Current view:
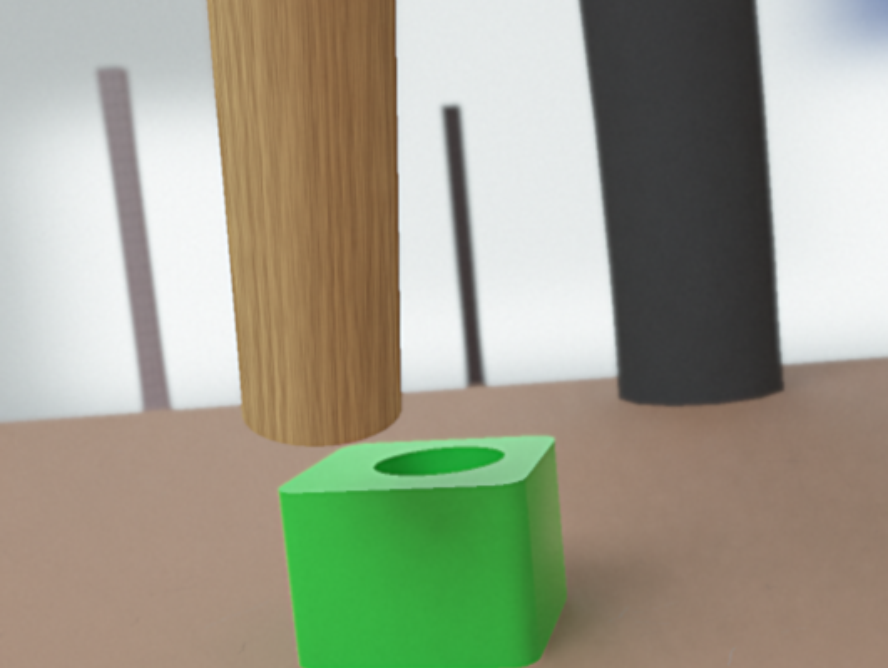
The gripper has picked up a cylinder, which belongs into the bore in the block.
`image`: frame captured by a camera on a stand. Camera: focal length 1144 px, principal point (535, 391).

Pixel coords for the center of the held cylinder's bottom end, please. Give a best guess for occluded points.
(322, 407)
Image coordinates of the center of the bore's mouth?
(439, 460)
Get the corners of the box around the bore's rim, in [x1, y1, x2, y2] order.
[373, 446, 504, 476]
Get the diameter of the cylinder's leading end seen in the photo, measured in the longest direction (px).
161
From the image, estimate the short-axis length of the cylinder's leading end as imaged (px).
73
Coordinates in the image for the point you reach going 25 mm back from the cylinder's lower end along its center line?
(315, 254)
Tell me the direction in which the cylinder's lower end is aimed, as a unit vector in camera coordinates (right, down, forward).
[-0.04, 0.89, 0.45]
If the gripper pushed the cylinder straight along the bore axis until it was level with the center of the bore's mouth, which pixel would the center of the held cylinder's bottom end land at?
(335, 517)
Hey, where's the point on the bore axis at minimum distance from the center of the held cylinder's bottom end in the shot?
(430, 368)
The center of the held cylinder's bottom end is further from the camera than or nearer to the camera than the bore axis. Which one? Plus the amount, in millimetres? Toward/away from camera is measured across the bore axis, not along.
34 mm nearer
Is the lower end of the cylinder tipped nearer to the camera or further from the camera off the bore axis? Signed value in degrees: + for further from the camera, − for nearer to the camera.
19
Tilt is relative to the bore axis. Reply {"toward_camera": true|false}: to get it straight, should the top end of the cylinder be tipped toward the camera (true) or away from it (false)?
{"toward_camera": false}
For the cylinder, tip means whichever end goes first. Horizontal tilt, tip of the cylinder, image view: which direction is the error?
Left
